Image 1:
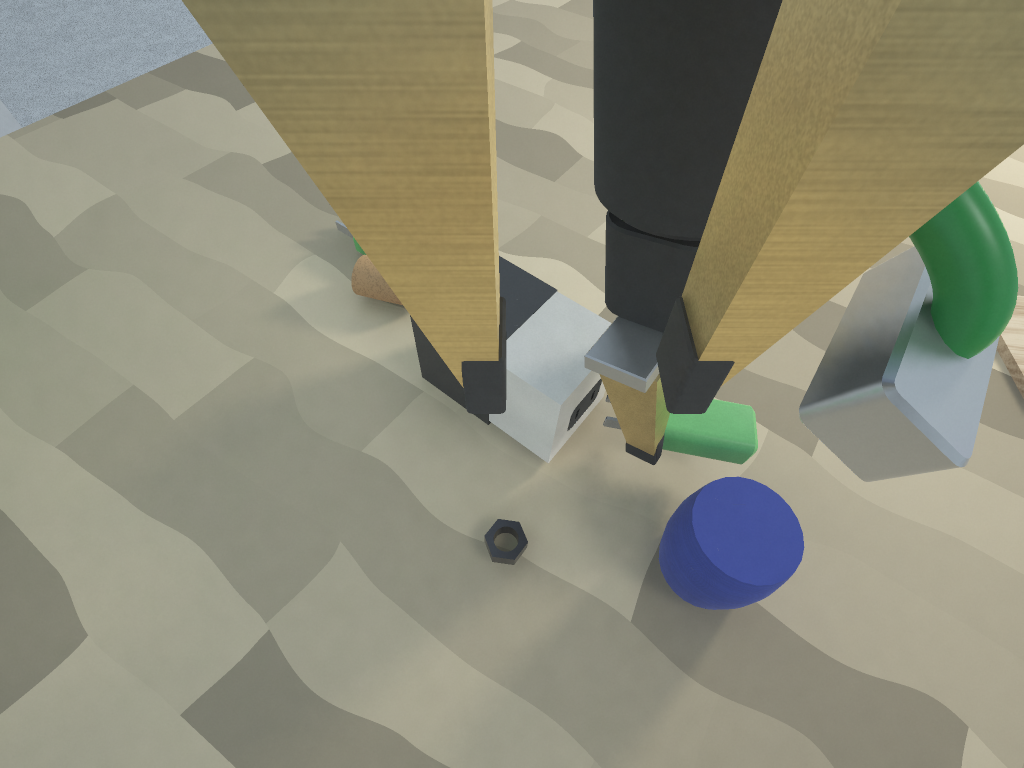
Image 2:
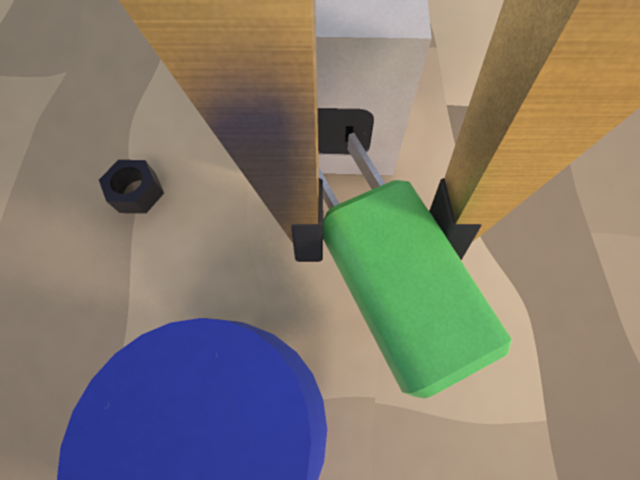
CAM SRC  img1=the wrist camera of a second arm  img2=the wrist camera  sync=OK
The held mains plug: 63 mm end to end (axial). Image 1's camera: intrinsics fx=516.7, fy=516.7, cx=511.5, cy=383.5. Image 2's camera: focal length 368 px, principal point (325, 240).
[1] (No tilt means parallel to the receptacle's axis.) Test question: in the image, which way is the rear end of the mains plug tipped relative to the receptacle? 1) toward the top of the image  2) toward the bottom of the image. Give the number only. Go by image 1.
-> 1
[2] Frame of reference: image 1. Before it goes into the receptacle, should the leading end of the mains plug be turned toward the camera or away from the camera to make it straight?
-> away
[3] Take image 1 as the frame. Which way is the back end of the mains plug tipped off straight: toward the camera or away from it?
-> The back end is tipped away from the camera.
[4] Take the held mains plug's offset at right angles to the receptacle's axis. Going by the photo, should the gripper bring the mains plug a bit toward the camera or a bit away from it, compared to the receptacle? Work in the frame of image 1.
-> A bit away from the camera, 4.3 mm.
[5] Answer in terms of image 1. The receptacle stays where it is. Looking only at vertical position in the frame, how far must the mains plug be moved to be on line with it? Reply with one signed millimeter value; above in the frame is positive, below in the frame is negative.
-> -3.5 mm
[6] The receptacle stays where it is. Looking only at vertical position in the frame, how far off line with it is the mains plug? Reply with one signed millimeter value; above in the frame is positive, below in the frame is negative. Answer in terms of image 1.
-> +3.5 mm
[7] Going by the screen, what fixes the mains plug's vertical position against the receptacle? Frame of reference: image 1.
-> Bring it lower
